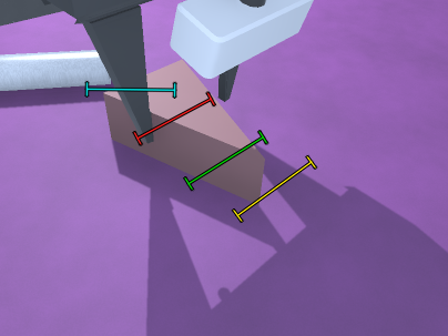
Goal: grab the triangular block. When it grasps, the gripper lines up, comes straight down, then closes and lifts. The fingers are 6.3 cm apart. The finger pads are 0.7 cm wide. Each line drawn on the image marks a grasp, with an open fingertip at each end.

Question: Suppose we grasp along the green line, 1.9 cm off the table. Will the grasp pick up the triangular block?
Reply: Yes.
